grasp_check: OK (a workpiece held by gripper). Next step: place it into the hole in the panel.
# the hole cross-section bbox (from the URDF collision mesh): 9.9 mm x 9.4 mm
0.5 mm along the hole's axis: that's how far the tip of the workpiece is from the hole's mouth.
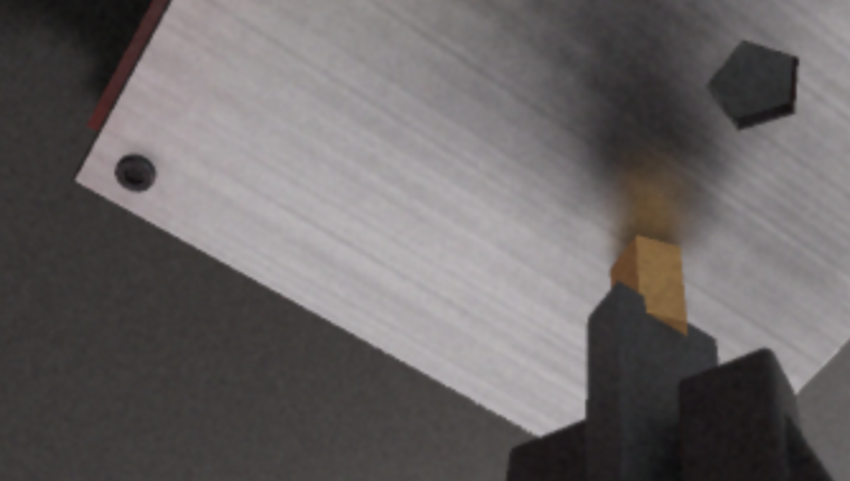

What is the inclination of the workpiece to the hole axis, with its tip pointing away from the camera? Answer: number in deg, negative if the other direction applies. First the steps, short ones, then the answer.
Tip at x=648, y=265
30 mm back along its center line: x=657, y=418
If it were straight, that would be at x=655, y=417
The difference has a component of 1.3 px farther from the camera
At about 8.1 px/mm, that's 1.3 / 8.1 = 0.2 mm
Its tail end leans asin(0.2 / 30) = 0° that way
Final answer: 0

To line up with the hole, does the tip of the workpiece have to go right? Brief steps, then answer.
Tip at x=648, y=265, hole at x=755, y=86
Gap along the axis ≈ 0.5 mm
Pushed straight in, it lands at x=648, y=263
Its miss has a component of 127.7 px left
Scale that way ≈ 8.83 px/mm
Offset = 127.7 / 8.83 = 14.5 mm
Final answer: yes

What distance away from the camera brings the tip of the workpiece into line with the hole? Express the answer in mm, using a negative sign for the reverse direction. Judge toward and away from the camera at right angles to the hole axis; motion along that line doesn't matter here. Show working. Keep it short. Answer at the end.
Tip at x=648, y=265, hole at x=755, y=86
Gap along the axis ≈ 0.5 mm
Pushed straight in, it lands at x=648, y=263
Its miss has a component of 161.6 px farther from the camera
Scale that way ≈ 7.98 px/mm
Offset = 161.6 / 7.98 = 20.3 mm
Final answer: -20.3
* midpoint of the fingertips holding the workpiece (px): x=650, y=423
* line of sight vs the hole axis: 23 deg
